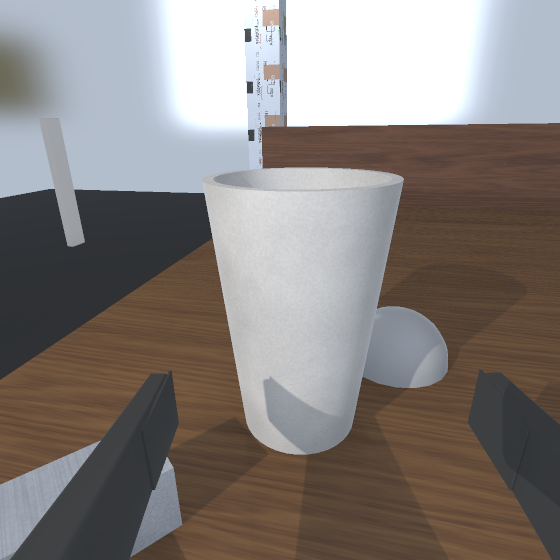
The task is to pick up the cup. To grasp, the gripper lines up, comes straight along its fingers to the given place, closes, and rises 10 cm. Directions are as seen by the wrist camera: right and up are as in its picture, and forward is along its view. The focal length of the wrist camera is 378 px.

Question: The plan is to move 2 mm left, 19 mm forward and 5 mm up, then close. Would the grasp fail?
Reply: Yes

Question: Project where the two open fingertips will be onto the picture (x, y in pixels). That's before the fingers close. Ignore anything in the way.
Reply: (186, 361) and (435, 361)

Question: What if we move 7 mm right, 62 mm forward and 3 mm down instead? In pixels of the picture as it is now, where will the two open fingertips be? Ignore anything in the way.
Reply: (232, 360) and (415, 359)

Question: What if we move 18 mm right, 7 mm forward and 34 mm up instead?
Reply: (245, 270) and (524, 268)

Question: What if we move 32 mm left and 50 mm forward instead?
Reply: (129, 358) and (326, 357)

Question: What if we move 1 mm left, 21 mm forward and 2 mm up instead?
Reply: (192, 370) and (436, 369)

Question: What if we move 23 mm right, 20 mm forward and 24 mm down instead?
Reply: (266, 454) and (515, 454)

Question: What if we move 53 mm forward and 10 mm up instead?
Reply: (211, 331) and (405, 330)
